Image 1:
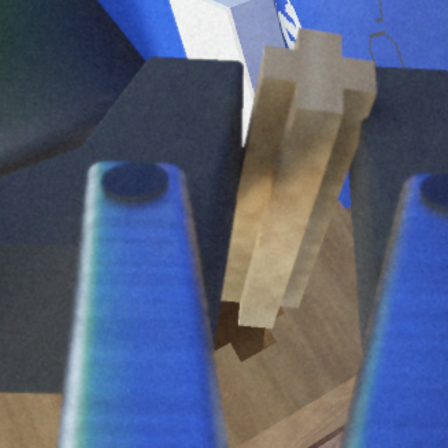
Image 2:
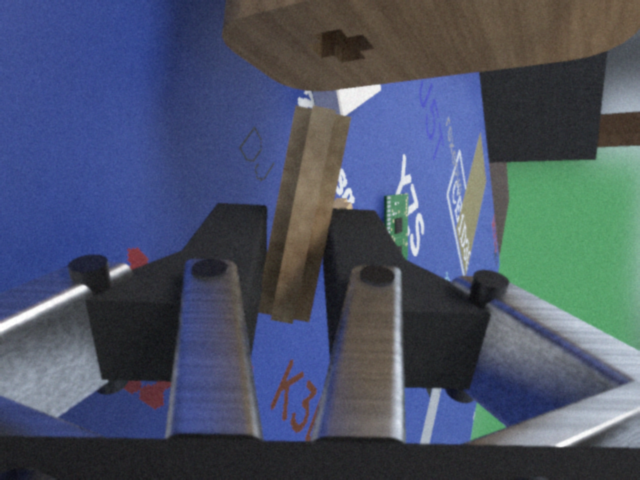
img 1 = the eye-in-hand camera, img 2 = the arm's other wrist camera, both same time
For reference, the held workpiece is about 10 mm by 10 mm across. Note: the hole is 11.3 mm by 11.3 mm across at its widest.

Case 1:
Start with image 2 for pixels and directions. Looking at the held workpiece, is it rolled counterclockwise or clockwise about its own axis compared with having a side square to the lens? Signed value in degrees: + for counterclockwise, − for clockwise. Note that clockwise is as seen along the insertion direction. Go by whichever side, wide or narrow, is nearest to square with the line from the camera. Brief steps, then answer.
Across its tip, its midline runs from [295, 107] to [350, 119]
Square to the camera, that would run from [295, 107] to [350, 119]
So it's rolled about 0°
Answer: 0

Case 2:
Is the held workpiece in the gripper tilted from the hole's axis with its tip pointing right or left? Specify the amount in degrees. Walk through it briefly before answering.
Tip at [323, 113]
30 mm back along its center line: [290, 275]
If it were straight, that would be at [307, 280]
The difference has a component of 17.7 px left
At about 5.55 px/mm, that's 17.7 / 5.55 = 3.2 mm
Its tail end leans asin(3.2 / 30) = 6° that way, so its tip points right
Answer: 6° right

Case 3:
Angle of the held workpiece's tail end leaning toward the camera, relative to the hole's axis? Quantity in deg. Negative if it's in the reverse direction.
-8

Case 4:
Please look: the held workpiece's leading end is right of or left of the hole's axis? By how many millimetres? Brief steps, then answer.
Tip at [323, 113], hole at [340, 46]
Gap along the axis ≈ 13.3 mm
Pushed straight in, it lands at [329, 41]
Its miss has a component of 11.4 px left
Scale that way ≈ 5.46 px/mm
Offset = 11.4 / 5.46 = 2.1 mm
Answer: 2.1 mm left

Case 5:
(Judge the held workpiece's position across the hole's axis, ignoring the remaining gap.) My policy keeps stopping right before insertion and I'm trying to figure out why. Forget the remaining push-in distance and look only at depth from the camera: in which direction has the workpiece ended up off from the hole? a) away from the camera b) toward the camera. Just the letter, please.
b

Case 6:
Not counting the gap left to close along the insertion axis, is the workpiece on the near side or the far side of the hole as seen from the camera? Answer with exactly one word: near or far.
near

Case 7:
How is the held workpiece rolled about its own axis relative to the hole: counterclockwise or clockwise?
clockwise

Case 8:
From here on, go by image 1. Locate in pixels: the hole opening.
[238, 316]

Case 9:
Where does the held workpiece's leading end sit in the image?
[257, 289]

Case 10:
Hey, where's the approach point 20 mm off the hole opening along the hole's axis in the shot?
[241, 252]

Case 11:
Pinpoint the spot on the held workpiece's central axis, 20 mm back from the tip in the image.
[286, 189]

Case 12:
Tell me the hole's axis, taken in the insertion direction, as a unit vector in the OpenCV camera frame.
[-0.12, 0.56, 0.82]

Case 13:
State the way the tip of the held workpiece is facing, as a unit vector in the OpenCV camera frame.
[-0.22, 0.66, 0.72]

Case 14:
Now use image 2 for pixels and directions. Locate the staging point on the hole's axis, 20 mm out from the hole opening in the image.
[331, 153]

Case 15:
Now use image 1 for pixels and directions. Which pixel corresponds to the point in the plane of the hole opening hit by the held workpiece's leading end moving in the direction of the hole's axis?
[253, 328]

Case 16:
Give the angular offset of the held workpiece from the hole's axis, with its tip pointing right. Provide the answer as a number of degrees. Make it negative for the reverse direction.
-6
